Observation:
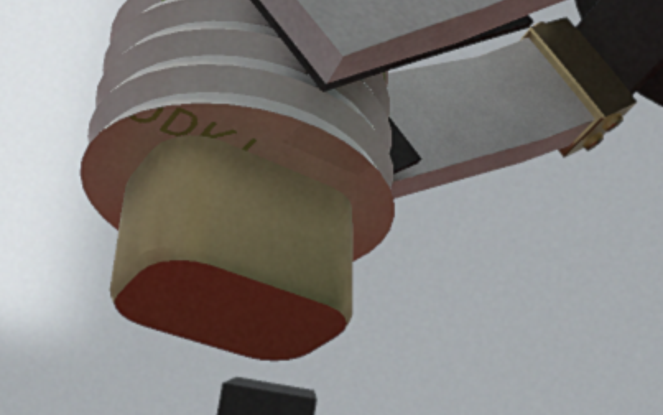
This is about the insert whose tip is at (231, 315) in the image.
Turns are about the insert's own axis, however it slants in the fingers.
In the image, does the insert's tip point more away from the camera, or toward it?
Toward
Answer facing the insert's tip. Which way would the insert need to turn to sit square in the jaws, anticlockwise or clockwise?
Anticlockwise
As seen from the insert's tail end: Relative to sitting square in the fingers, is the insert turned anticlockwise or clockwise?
Anticlockwise
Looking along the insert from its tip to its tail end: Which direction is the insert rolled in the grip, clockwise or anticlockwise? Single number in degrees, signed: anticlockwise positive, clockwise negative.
-13
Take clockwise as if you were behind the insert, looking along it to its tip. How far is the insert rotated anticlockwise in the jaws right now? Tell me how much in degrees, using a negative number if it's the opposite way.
13
